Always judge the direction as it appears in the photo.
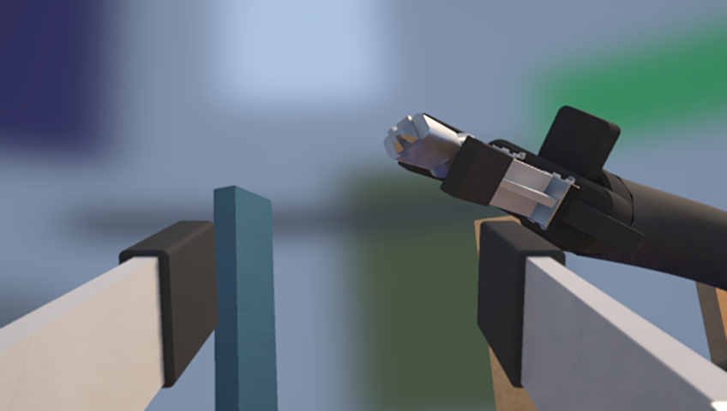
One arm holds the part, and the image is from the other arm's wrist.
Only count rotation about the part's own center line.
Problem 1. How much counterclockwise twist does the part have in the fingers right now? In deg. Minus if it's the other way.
-32

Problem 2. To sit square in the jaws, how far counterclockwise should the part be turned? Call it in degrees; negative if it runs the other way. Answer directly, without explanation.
32
